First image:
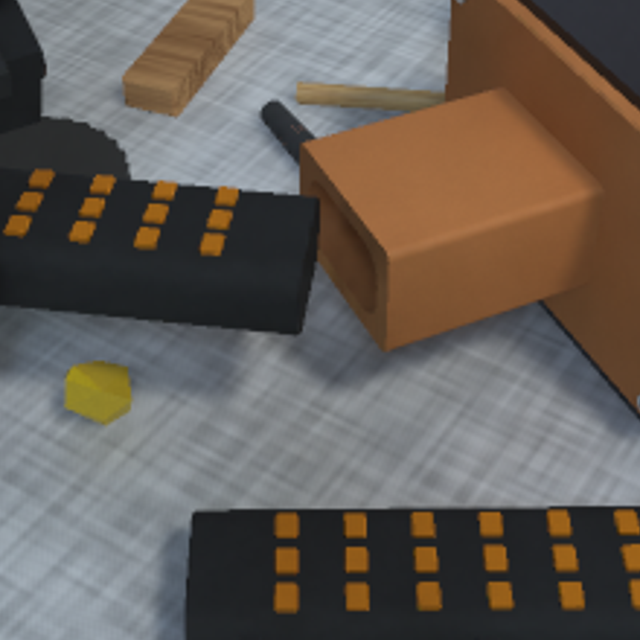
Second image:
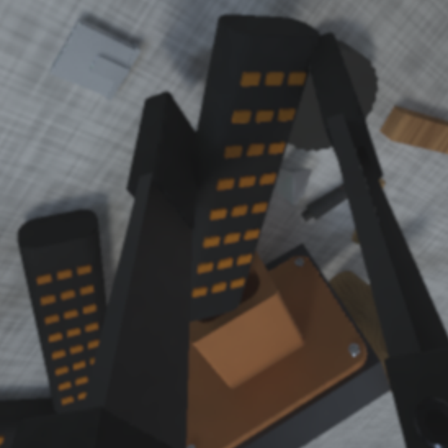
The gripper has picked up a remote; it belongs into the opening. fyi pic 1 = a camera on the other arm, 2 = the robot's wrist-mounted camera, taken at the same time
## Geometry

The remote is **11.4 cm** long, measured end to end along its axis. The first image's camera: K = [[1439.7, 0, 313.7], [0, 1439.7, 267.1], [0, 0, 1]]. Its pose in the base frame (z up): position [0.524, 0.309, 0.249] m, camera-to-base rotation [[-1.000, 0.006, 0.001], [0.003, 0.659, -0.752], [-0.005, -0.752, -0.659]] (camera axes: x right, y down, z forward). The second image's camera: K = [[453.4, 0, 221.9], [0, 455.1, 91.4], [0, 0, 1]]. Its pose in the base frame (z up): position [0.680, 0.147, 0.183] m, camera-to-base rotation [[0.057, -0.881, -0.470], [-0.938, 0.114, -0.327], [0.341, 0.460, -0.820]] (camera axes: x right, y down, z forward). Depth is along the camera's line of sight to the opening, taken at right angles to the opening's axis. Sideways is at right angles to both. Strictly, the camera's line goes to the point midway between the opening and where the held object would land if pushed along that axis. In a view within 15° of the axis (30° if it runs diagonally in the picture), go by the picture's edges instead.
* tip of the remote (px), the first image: (309, 265)
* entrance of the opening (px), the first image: (341, 245)
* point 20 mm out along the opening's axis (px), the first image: (247, 274)
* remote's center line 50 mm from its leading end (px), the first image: (49, 239)
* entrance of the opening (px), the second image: (224, 291)
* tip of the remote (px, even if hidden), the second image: (202, 299)
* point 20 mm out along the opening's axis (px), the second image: (207, 265)
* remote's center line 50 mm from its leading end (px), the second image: (227, 200)
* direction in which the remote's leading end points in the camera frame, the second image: [-0.19, 0.88, 0.44]
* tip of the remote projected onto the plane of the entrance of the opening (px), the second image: (211, 312)
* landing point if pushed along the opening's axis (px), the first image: (360, 249)

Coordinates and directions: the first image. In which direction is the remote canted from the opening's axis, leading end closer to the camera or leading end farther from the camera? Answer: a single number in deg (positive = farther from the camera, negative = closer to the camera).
-24

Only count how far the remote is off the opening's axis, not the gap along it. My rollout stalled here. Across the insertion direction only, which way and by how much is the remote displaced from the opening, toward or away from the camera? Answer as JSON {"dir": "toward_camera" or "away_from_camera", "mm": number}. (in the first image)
{"dir": "toward_camera", "mm": 9.3}

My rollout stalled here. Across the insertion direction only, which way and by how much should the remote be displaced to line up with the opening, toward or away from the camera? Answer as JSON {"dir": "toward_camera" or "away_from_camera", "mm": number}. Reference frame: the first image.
{"dir": "away_from_camera", "mm": 9.3}

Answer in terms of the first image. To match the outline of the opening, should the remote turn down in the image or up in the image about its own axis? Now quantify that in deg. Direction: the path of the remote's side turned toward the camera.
down, 3°

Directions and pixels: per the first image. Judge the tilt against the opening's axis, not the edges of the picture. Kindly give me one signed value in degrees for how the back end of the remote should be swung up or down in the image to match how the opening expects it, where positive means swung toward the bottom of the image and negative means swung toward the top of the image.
+22°

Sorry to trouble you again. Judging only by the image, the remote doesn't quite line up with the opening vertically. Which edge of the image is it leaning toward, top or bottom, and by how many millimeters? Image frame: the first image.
Bottom, 1.7 mm

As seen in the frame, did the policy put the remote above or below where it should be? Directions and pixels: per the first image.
Below

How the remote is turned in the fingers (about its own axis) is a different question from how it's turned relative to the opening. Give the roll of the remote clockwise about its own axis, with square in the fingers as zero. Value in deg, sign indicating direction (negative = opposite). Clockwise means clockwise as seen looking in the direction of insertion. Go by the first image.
-29

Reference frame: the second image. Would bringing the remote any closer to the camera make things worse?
Yes
